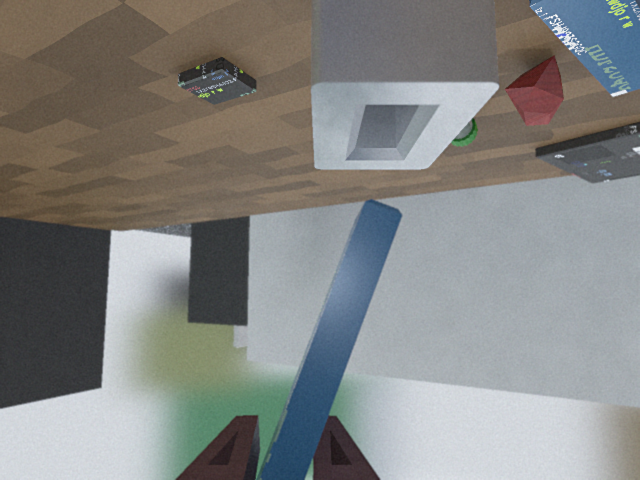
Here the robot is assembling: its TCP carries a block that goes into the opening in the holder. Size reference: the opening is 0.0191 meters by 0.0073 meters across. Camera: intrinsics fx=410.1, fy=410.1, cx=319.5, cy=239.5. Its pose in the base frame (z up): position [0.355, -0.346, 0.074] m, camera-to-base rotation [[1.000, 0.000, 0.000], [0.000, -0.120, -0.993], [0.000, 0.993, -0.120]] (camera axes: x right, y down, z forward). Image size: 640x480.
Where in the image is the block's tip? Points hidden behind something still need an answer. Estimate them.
(377, 212)
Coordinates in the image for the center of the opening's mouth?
(384, 137)
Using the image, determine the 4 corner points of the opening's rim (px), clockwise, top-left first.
(367, 110), (423, 110), (396, 157), (355, 157)
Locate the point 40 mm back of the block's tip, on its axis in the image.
(286, 453)
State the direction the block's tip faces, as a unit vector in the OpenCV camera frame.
[0.36, -0.93, 0.09]
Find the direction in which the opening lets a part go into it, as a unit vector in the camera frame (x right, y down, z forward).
[0.00, -0.99, 0.12]
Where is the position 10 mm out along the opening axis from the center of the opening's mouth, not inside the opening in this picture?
(385, 201)
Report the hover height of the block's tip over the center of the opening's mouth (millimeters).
11 mm
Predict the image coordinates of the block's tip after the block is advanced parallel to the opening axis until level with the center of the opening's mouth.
(376, 149)
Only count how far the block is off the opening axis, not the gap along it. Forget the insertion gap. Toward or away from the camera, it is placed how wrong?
Too far away from the camera
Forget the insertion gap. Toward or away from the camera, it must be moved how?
Toward the camera
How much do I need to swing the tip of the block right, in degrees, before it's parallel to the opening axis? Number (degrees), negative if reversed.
-21
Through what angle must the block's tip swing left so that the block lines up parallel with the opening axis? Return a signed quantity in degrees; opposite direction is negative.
21
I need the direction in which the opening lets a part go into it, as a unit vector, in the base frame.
[0.00, 0.00, -1.00]
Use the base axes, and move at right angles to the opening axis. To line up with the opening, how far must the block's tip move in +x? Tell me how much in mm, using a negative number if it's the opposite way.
0
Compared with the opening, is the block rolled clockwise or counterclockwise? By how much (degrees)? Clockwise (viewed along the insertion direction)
0°
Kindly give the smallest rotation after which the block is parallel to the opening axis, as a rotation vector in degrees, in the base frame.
[-1, 21, 0]
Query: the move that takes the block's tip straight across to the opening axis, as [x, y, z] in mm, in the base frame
[0.5, 5.2, 0.0]
